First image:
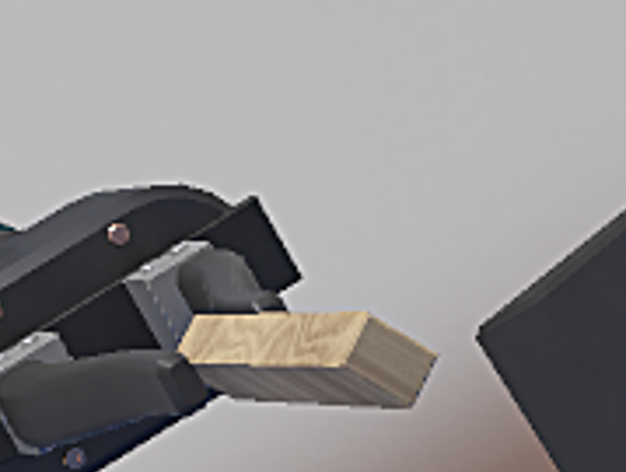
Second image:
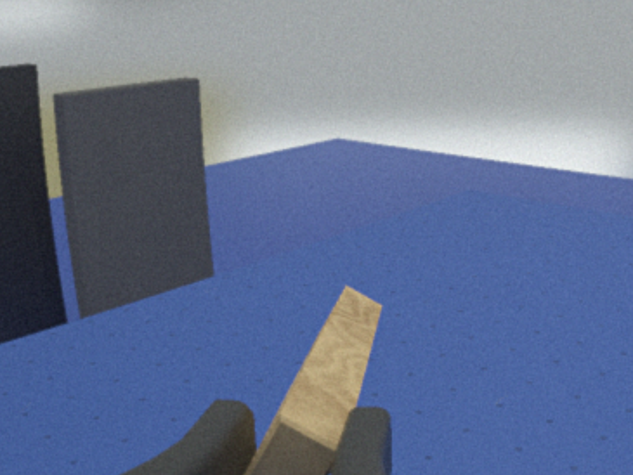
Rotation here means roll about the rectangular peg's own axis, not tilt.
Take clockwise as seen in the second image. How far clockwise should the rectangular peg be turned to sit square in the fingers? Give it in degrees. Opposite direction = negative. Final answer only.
-30
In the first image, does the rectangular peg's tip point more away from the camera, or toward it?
Toward
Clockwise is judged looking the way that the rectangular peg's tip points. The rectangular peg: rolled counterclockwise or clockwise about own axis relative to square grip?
Clockwise
